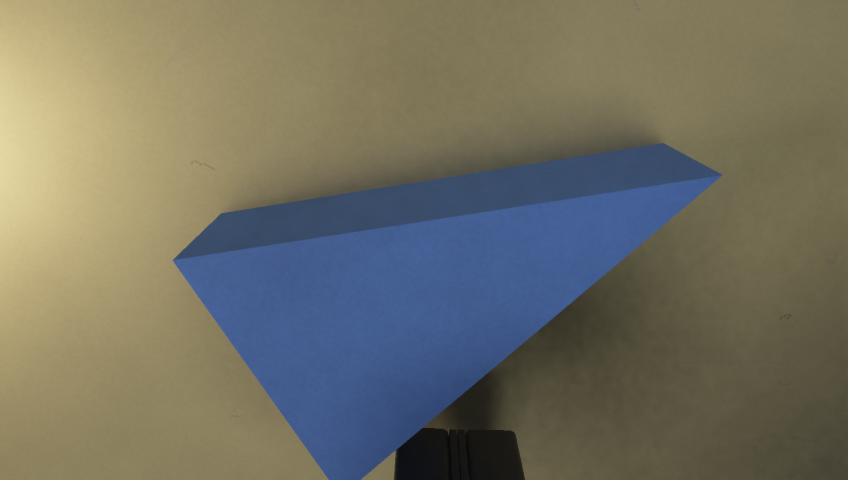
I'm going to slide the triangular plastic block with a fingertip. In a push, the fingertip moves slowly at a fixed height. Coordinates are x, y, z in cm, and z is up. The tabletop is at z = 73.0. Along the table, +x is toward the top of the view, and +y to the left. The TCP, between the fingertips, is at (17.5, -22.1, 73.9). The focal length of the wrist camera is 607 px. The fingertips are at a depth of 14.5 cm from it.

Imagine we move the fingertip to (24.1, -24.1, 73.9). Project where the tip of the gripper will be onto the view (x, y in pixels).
(557, 197)

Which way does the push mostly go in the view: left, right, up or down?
up

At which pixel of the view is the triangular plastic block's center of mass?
(405, 291)

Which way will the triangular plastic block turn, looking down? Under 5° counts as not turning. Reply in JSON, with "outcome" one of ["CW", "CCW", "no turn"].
{"outcome": "CCW"}
